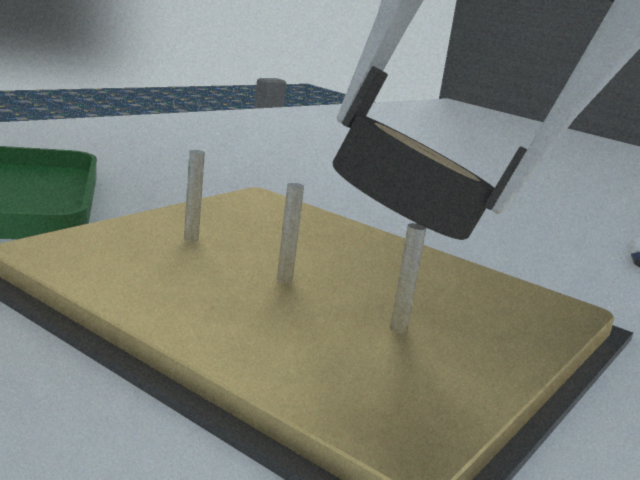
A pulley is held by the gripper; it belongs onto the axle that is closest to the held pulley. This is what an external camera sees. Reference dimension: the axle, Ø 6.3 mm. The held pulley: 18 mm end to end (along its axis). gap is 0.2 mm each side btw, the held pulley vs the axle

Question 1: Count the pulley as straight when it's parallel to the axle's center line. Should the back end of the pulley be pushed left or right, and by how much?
Left, 20°
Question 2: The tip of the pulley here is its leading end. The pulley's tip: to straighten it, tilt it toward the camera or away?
Away, by 8°.
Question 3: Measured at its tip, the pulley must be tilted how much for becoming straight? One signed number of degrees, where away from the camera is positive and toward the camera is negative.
+8°
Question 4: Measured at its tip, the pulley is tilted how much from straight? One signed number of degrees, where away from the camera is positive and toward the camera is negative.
-8°
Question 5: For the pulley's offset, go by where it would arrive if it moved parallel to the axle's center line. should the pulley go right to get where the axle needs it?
yes
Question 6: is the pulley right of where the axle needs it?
no
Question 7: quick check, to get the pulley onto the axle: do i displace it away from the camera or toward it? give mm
away from the camera, 7.2 mm
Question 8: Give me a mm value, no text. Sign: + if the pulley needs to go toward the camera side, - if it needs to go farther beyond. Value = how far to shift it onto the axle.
-7.2
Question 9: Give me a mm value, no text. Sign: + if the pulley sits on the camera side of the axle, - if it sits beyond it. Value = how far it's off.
7.2
